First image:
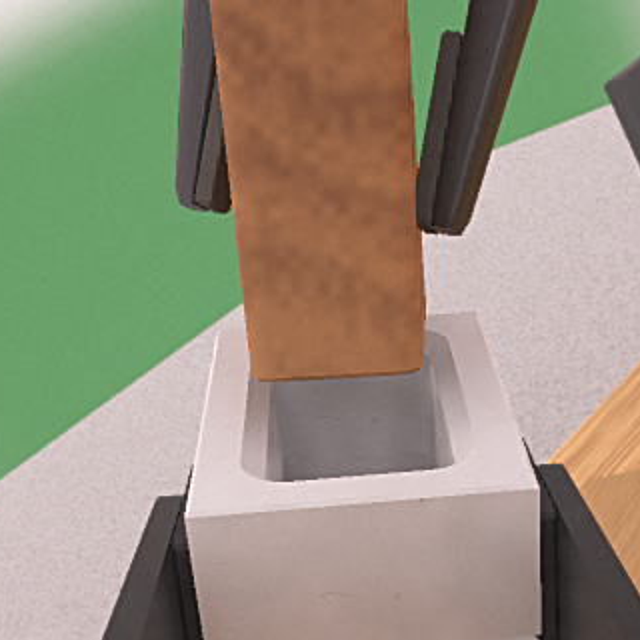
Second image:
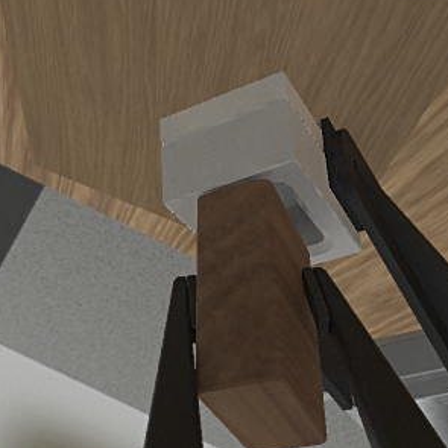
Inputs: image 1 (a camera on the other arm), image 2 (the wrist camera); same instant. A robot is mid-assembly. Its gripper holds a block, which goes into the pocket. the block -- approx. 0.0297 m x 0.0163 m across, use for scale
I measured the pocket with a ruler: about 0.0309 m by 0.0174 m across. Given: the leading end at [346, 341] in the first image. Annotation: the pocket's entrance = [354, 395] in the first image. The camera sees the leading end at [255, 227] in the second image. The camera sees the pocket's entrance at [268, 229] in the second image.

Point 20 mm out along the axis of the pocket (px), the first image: [337, 196]
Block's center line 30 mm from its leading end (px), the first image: [320, 33]
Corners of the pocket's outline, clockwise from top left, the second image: [202, 209], [278, 184], [328, 247], [260, 267]
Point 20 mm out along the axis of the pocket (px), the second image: [277, 310]
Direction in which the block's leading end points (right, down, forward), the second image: [0.04, -0.80, 0.59]
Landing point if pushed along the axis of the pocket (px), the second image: [254, 215]
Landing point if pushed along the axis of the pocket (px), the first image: [349, 368]
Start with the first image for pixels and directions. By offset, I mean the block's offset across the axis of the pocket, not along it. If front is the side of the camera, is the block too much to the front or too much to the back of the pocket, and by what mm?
Too much to the back, 7.3 mm.
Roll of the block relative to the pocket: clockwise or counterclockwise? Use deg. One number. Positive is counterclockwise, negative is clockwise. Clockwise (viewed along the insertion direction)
-4.9
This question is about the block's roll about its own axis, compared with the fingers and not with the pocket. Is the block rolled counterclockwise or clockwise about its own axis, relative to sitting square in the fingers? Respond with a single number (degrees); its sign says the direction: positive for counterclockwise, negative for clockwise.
22.3
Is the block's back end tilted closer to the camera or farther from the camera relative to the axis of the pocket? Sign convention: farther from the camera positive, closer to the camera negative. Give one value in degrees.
7.4
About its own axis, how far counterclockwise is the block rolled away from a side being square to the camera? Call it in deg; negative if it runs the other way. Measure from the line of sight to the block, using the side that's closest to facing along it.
-5.0
